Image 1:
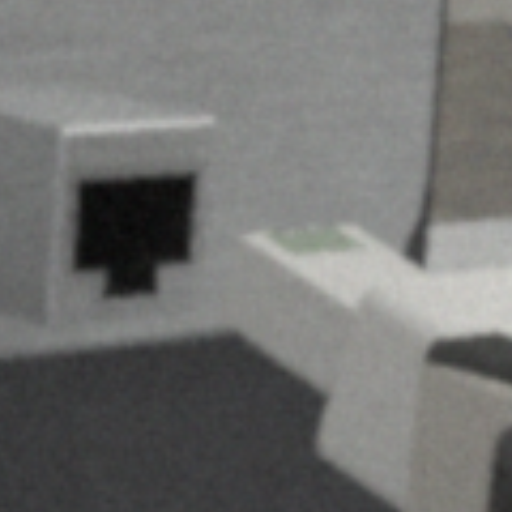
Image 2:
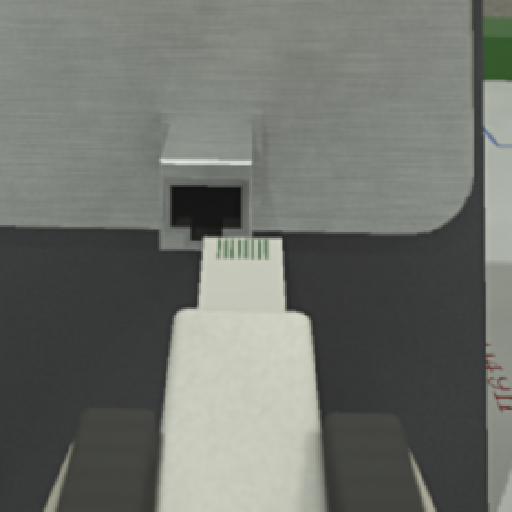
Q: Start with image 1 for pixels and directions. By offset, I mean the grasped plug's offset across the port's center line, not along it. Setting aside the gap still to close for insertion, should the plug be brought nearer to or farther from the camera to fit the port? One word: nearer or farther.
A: nearer
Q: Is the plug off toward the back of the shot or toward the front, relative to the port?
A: Toward the back
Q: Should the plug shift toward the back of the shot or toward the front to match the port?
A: Toward the front
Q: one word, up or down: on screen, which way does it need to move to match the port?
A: up
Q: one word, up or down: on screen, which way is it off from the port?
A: down
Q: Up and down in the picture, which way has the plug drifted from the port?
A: Down
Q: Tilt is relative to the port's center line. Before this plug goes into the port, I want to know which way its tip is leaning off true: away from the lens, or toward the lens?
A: Toward the lens
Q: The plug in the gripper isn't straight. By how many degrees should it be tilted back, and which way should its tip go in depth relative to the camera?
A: 4°, tip away from the camera
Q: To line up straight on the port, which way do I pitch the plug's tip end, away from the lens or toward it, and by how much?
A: Away from the lens, 4°
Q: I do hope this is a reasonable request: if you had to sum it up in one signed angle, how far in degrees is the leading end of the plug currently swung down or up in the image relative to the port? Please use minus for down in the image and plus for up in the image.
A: +15°
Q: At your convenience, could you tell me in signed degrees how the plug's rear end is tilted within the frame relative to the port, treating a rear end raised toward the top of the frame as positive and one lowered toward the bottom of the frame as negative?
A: -15°
